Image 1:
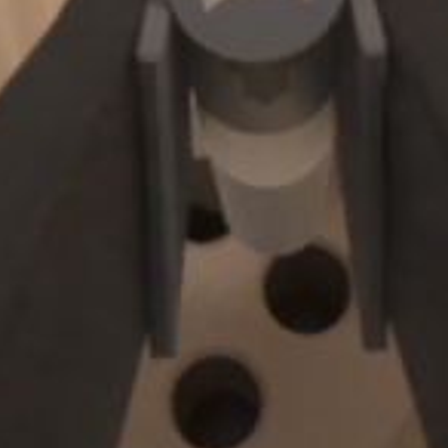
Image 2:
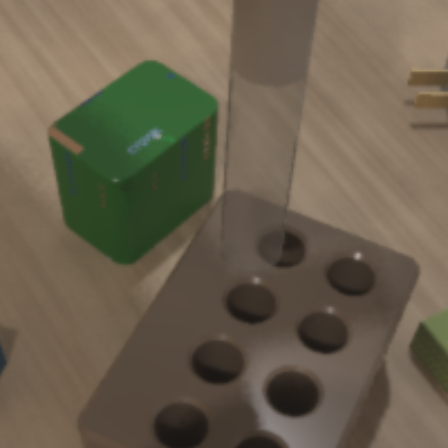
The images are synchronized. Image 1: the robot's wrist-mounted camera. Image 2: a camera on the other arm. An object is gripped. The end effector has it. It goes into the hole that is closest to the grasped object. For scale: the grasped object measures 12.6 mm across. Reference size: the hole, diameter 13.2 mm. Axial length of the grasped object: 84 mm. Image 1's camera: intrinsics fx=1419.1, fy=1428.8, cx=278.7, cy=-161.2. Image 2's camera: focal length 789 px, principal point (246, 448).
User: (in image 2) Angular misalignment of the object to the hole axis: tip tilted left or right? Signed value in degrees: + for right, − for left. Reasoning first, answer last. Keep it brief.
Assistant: Tip at (250, 252)
30 mm back along its center line: (263, 126)
If it were straight, that would be at (264, 135)
The difference has a component of 1.7 px left
At about 5.81 px/mm, that's 1.7 / 5.81 = 0.3 mm
Its upper end leans asin(0.3 / 30) = 1° that way, so its tip points right
=> 1
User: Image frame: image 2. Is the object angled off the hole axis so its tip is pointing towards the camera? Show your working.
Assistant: Tip at (250, 252)
30 mm back along its center line: (263, 126)
If it were straight, that would be at (264, 135)
The difference has a component of 8.7 px away from the camera
At about 4.11 px/mm, that's 8.7 / 4.11 = 2.1 mm
Its upper end leans asin(2.1 / 30) = 4° that way, so its tip points towards the camera
=> yes
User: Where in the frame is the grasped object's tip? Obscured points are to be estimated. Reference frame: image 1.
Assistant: (274, 204)
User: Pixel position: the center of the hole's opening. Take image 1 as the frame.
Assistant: (306, 287)
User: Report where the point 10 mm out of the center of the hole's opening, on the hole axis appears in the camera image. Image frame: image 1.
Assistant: (308, 272)
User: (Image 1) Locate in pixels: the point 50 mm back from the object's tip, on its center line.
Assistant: (266, 99)
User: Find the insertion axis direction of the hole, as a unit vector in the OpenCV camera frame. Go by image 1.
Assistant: [0.00, 0.48, 0.87]
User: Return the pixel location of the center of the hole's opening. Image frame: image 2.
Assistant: (218, 359)
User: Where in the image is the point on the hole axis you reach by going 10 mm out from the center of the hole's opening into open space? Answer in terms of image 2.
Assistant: (219, 336)
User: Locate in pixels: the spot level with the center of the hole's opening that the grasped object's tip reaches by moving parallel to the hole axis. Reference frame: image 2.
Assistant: (237, 361)
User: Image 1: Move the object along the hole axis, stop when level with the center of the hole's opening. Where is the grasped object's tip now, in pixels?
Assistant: (275, 275)
